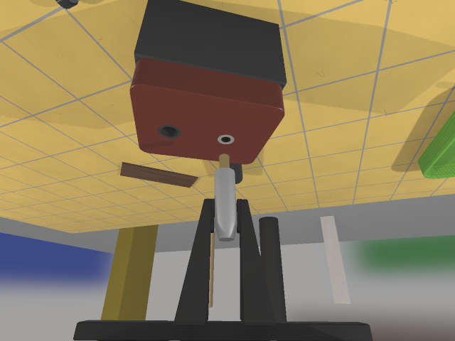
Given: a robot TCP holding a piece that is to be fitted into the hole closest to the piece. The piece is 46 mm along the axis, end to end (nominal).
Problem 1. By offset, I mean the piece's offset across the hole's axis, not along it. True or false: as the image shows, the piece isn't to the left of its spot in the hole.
False

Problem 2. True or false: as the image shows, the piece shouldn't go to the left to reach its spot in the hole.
True

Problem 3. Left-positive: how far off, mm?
0.9 mm

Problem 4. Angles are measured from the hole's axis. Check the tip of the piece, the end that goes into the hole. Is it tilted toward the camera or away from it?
Away from it

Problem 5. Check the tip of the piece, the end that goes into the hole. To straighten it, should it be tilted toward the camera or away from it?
Toward the camera

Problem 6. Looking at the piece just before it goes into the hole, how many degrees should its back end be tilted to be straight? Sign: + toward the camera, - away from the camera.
-4.0°

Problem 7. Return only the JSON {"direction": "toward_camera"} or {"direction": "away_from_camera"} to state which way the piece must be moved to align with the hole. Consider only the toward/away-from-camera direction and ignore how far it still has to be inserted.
{"direction": "away_from_camera"}

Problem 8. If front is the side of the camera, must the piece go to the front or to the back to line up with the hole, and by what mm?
To the back, 6.0 mm.

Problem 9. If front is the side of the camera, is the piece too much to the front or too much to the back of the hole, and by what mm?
Too much to the front, 6.0 mm.

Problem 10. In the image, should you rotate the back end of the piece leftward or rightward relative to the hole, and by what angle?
Leftward, 2.2°
